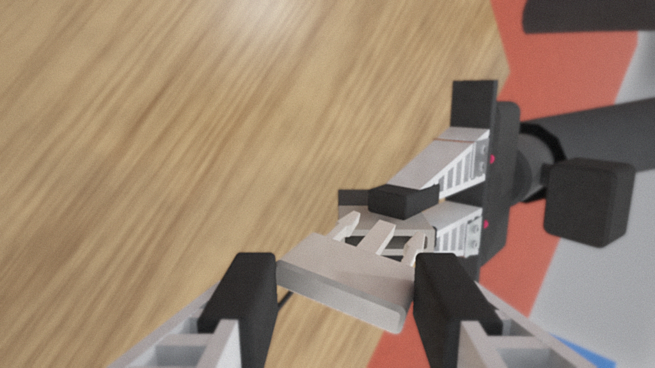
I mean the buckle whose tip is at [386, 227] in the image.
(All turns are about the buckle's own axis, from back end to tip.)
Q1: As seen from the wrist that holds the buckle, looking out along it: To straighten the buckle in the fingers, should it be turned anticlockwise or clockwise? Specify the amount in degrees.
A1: Anticlockwise, 11°
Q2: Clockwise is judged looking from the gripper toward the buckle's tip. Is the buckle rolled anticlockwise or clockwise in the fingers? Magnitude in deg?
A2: Clockwise, 11°
